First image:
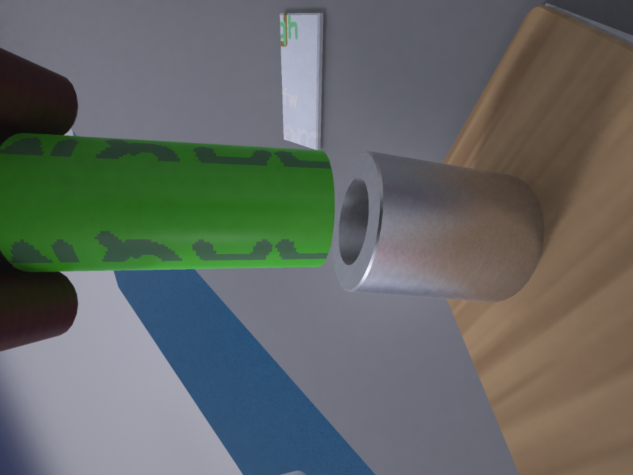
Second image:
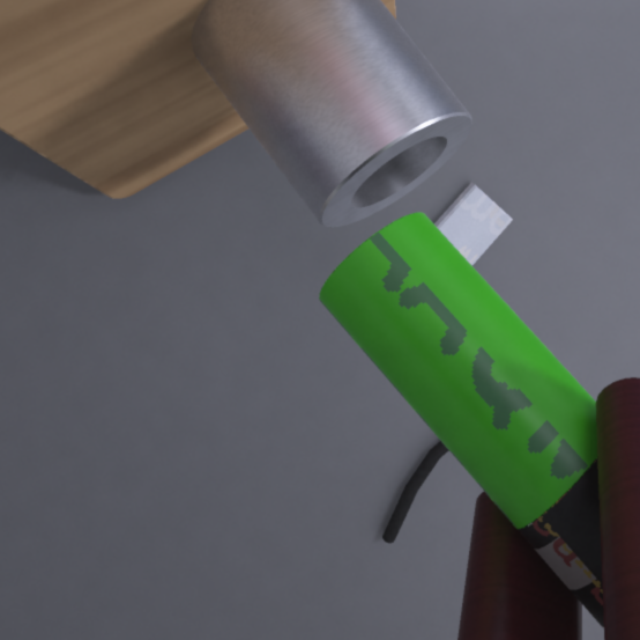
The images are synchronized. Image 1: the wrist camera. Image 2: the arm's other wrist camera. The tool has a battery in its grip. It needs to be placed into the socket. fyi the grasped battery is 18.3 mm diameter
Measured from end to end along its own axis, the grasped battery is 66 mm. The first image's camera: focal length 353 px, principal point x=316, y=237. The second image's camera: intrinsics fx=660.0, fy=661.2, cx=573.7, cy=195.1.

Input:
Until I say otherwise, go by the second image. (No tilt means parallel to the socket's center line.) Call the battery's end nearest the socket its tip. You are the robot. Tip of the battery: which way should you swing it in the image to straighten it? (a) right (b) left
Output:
a
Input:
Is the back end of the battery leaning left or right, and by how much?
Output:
Right, 5°
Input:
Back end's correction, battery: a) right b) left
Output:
b
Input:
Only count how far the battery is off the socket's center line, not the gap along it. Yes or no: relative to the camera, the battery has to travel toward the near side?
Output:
No
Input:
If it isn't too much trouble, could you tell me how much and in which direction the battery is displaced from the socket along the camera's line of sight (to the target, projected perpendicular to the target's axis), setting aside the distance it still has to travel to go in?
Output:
13.2 mm toward the camera
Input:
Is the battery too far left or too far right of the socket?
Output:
left
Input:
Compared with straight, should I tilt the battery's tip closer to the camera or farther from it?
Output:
Closer to the camera.
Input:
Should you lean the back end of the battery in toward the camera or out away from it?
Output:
away
